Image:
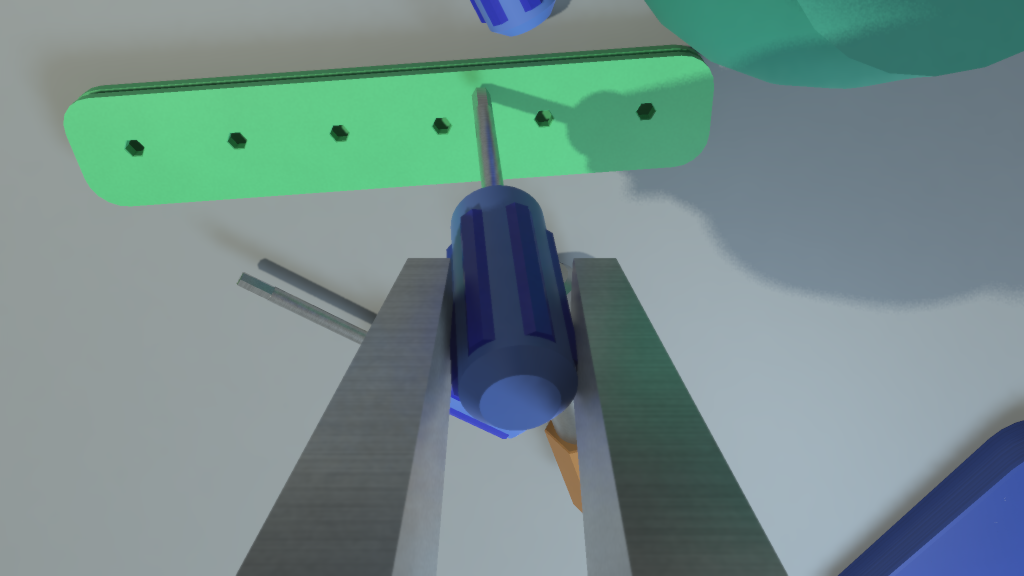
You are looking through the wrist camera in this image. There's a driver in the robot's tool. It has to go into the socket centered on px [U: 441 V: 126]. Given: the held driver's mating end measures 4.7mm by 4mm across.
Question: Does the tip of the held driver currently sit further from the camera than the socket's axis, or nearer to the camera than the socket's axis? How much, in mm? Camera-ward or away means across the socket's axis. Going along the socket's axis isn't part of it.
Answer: 10 mm nearer
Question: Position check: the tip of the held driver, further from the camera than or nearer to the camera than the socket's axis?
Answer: nearer
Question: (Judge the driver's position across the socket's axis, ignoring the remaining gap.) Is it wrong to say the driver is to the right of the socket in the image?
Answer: No
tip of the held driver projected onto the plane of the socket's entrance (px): (480, 90)
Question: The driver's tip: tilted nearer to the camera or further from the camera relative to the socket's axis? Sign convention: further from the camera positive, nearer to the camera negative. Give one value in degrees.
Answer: -4
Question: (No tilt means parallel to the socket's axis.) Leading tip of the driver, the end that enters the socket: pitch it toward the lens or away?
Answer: Away
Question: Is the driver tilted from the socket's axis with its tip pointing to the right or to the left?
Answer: left
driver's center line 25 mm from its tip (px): (487, 143)
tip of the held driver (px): (480, 94)
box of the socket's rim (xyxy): [432, 117, 450, 134]
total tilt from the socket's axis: 5 degrees
